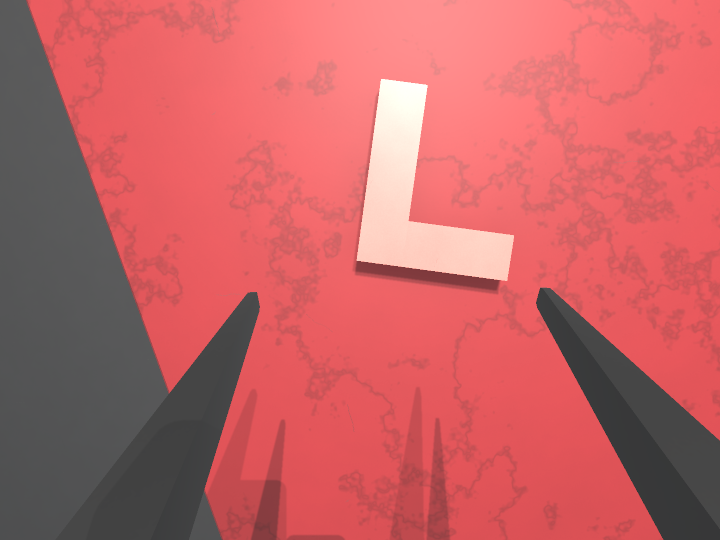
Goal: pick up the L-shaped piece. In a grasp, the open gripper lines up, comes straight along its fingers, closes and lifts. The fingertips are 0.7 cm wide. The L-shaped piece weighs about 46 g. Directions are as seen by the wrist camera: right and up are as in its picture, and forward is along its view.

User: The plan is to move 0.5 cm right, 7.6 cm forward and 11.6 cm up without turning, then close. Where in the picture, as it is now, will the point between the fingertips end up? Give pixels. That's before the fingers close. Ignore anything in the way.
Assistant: [392, 56]

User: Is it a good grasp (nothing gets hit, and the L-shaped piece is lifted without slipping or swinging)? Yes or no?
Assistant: No

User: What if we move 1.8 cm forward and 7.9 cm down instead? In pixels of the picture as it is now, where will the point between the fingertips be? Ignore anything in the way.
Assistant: [392, 516]

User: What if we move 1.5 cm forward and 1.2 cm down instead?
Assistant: [393, 329]
